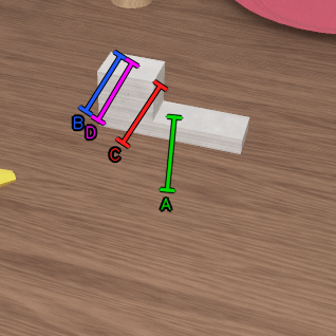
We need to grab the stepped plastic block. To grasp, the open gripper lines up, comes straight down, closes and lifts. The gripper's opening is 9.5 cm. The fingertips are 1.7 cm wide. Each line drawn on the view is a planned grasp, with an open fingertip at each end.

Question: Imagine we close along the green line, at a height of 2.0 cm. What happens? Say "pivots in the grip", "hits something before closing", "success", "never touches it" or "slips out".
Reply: never touches it
